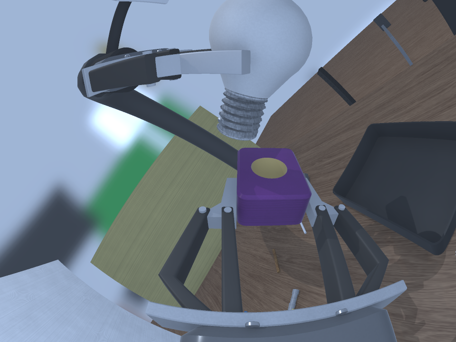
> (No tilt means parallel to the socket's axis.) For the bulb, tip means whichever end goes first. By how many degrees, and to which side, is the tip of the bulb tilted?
13° to the left
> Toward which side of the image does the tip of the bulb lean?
Left
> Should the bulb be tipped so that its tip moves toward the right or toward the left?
Its tip should move toward the right.
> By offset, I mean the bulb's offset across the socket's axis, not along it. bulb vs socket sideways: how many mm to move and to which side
22.7 mm, right
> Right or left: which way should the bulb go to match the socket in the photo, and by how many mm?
Right, 22.7 mm
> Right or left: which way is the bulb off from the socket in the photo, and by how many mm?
Left, 22.7 mm
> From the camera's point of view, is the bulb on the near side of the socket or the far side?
The near side.
